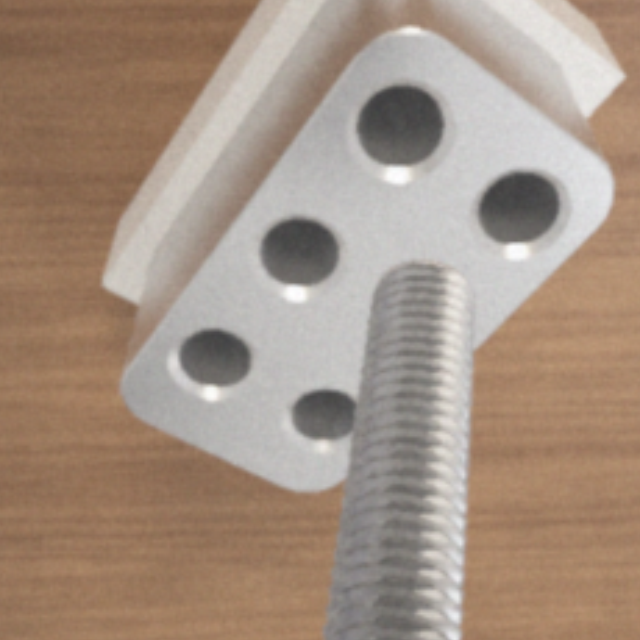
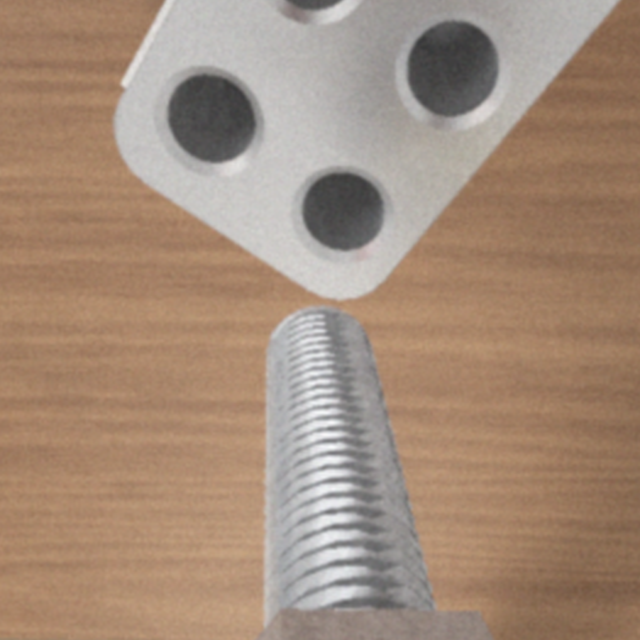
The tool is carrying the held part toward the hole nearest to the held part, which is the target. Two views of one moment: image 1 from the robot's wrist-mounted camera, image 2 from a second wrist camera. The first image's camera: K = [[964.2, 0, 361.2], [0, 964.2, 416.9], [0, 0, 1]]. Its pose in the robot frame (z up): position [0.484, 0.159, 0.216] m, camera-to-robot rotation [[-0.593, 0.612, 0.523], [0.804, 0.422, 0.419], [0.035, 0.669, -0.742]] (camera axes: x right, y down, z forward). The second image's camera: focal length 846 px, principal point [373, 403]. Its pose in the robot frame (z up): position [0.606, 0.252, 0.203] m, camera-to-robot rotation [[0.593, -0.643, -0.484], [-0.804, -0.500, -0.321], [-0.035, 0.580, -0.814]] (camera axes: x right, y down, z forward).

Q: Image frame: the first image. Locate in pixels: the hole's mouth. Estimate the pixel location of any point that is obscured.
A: [401, 132]

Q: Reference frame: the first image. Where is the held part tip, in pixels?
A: [423, 297]

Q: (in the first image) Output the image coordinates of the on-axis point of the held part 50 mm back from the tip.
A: [397, 577]

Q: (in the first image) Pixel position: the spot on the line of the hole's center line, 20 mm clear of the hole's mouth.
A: [408, 182]

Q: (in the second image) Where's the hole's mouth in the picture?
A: [342, 216]

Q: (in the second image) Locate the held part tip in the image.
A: [319, 352]

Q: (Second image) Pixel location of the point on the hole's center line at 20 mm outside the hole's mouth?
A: [335, 259]

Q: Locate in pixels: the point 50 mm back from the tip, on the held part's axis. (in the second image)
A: [344, 562]

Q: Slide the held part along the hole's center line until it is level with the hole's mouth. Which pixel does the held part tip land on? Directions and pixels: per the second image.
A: [342, 211]

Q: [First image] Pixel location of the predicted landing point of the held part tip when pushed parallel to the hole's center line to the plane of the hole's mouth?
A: [400, 137]

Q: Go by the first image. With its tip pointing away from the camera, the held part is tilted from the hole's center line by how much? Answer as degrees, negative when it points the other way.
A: -6

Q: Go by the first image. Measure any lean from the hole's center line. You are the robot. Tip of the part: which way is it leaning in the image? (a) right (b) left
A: a

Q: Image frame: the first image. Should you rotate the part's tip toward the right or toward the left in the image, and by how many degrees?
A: Toward the left, 9°
